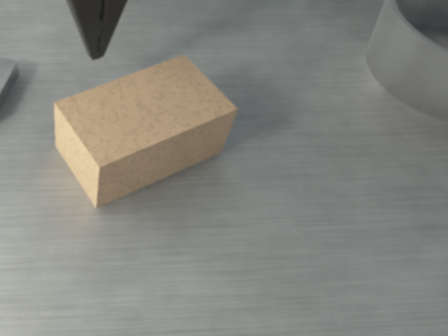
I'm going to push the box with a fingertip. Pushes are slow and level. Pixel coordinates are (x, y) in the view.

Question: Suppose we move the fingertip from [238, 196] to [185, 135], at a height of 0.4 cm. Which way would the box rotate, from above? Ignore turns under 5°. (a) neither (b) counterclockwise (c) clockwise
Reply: b
